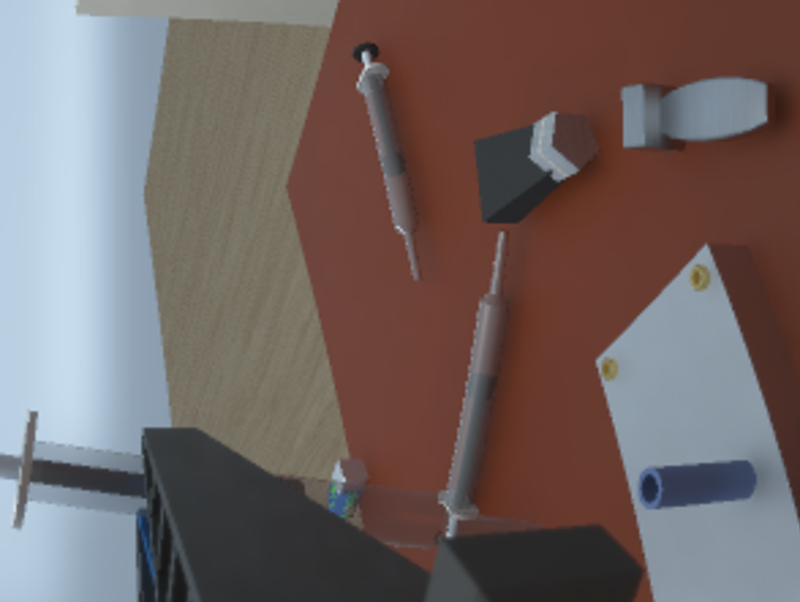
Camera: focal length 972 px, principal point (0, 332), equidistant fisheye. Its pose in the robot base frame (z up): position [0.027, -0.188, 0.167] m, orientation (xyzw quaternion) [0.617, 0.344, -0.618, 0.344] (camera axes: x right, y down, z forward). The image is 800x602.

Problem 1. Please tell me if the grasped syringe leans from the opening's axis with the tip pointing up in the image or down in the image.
Down
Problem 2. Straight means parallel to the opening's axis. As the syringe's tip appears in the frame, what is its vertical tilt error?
Tip tilted down
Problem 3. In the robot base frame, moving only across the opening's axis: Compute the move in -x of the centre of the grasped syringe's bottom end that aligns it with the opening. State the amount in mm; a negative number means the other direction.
4.4
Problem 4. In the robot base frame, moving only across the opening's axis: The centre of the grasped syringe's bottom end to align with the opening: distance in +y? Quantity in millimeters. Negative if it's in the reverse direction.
6.4
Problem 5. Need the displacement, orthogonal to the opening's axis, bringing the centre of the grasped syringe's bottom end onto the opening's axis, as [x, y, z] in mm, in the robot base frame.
[-4.4, 6.4, 0.0]
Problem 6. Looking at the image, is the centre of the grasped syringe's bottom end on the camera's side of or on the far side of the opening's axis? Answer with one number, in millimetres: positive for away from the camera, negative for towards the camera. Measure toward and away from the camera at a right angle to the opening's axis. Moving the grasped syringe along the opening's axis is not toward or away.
4.6
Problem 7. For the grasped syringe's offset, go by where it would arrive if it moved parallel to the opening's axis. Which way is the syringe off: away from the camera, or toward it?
away
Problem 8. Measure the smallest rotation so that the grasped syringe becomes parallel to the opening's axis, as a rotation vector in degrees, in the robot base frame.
[4, 7, 0]
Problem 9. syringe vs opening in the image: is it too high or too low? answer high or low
low
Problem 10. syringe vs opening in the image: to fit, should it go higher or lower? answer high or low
high
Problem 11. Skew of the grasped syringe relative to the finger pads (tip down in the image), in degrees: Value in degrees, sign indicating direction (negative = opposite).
8.0
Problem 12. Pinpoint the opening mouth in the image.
(649, 488)
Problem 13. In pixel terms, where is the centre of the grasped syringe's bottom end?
(537, 531)
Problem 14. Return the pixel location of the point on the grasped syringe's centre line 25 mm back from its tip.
(424, 520)
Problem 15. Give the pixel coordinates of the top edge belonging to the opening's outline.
(648, 474)
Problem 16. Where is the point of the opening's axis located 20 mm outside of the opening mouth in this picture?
(570, 495)
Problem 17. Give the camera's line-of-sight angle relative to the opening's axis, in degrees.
52.0
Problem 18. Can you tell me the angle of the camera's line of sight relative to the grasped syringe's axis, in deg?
57.2
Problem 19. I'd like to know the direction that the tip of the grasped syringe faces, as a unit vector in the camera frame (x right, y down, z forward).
[0.99, 0.15, 0.00]
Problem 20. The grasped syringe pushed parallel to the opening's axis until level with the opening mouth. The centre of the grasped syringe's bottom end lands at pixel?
(638, 521)
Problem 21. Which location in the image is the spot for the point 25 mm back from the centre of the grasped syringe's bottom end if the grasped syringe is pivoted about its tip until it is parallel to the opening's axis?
(422, 540)
